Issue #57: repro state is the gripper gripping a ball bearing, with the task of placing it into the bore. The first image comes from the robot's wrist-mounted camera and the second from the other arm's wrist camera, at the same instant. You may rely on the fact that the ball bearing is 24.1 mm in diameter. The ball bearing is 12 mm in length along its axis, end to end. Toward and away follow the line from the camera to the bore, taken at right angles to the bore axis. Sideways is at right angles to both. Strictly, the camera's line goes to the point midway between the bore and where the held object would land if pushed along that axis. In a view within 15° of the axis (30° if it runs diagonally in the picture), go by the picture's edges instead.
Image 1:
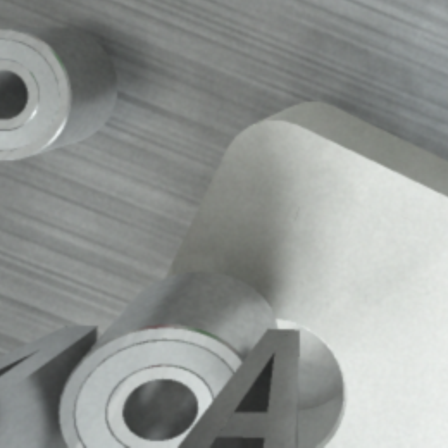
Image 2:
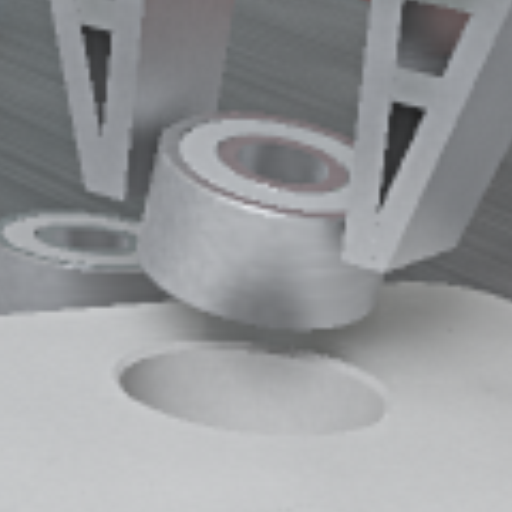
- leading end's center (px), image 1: (197, 344)
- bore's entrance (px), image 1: (270, 394)
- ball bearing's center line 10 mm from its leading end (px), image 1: (166, 399)
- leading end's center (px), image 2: (258, 269)
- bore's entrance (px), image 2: (254, 385)
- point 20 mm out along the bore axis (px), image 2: (281, 177)
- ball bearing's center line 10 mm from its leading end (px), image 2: (279, 177)
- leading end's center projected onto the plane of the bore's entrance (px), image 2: (249, 334)
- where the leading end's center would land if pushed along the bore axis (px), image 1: (219, 317)
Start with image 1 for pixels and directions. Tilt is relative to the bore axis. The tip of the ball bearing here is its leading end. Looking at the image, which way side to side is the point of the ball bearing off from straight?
Left
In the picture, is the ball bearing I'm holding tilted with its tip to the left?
Yes
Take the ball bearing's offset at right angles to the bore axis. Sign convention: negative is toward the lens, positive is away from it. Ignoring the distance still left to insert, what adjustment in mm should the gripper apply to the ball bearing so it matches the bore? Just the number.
6.2
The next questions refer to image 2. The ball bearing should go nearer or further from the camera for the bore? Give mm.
Nearer, 15.6 mm.
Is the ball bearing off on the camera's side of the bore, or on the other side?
the other side
